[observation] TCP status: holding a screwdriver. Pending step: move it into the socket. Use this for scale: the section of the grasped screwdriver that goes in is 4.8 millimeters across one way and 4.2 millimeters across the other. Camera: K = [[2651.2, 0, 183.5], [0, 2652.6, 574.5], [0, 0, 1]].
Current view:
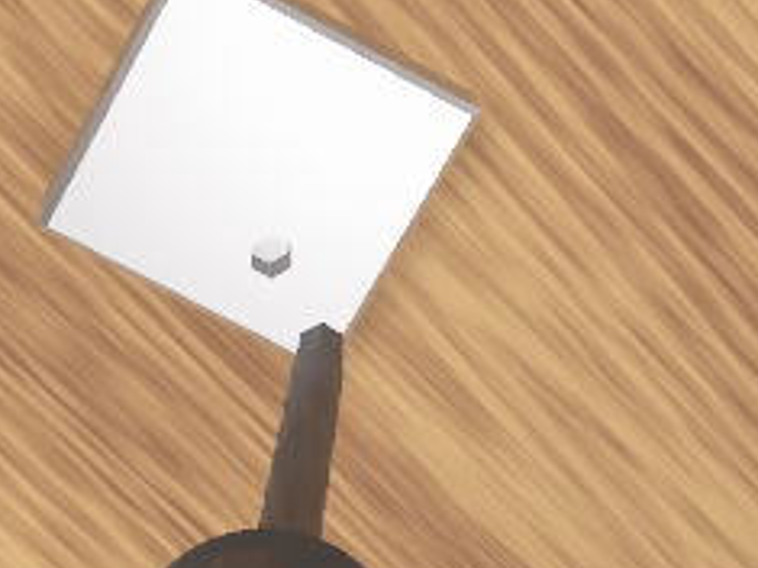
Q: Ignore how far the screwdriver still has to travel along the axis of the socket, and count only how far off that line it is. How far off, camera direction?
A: 4.4 mm too close to the camera.
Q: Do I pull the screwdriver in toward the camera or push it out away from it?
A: Push it out away from the camera, 4.4 mm.
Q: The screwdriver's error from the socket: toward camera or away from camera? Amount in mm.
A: Toward camera, 4.4 mm.
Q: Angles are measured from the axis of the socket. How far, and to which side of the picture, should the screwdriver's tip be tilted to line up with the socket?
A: 5° to the left
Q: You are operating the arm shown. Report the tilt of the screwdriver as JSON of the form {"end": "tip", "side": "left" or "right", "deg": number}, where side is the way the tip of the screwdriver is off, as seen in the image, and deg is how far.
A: {"end": "tip", "side": "right", "deg": 5}
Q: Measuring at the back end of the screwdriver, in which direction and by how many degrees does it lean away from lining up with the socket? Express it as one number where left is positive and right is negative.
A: +5°
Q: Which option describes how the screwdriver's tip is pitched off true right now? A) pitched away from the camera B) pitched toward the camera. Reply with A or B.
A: A
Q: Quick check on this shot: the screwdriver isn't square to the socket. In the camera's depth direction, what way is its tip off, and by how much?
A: Away from the camera, 6°
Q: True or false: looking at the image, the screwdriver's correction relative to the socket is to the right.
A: False
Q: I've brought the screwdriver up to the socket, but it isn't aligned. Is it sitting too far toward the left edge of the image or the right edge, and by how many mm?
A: The right edge, 3.4 mm
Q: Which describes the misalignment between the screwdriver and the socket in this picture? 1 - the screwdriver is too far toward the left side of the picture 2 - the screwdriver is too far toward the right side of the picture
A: 2
